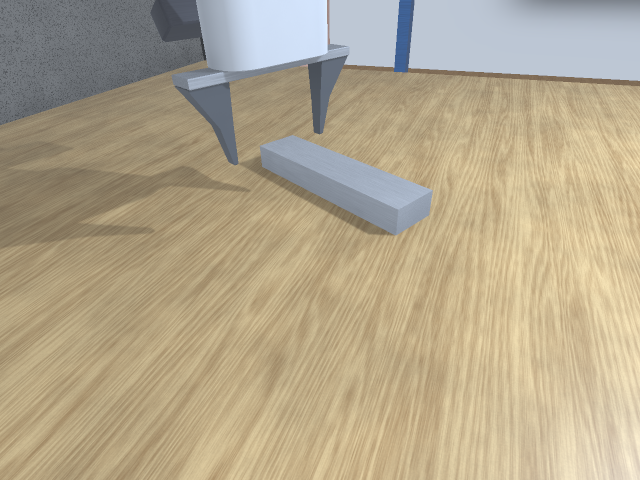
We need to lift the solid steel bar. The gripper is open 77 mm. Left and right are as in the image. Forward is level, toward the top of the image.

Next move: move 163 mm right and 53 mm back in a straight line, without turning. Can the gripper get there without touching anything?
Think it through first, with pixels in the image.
Path of the gripper's tip: (279, 147) to (532, 172)
Height above the table: 58 mm to 58 mm
Nothing is in the way.
Answer: Yes.
